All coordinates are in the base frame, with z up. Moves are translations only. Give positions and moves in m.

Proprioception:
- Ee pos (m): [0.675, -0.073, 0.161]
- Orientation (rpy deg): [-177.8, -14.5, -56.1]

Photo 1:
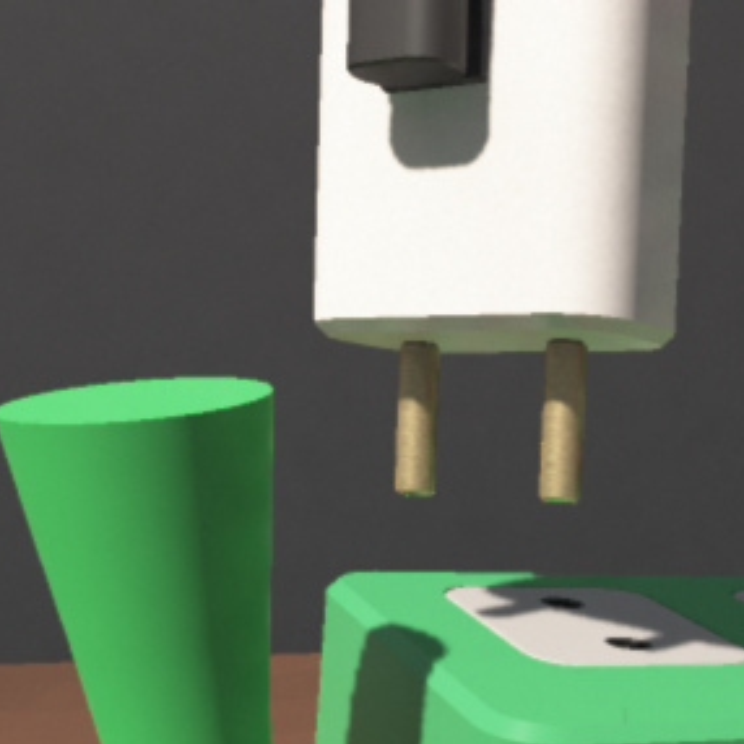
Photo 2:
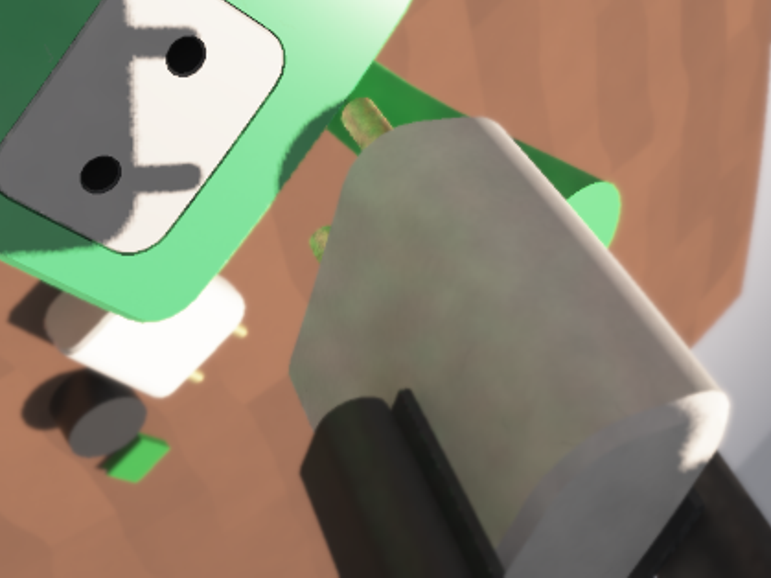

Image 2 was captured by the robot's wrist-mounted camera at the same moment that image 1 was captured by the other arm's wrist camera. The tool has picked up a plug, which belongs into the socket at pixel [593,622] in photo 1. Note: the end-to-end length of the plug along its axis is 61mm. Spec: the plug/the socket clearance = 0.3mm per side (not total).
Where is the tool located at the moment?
[0.675, -0.073, 0.161]

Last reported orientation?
[-177.8, -14.5, -56.1]
